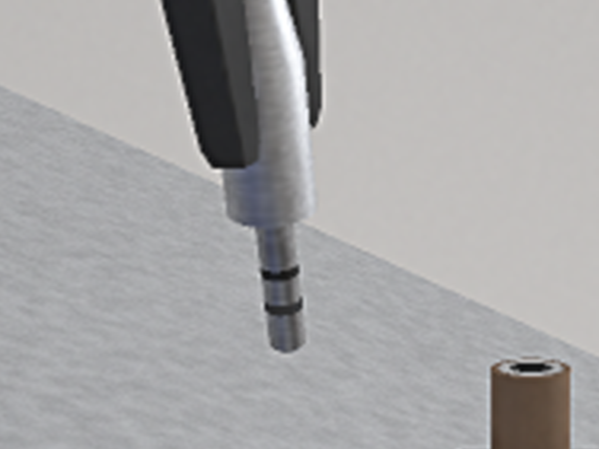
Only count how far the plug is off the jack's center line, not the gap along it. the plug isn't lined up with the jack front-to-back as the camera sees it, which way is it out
back, away from the camera

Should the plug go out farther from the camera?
No

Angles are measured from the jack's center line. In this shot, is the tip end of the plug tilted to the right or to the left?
It's tilted to the right.

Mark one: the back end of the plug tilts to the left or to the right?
left

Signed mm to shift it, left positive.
-22 mm

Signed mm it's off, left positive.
22 mm

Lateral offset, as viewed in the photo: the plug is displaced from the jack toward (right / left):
Left

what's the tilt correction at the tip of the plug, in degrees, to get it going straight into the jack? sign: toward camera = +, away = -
+15°

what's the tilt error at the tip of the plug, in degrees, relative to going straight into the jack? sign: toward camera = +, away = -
-15°
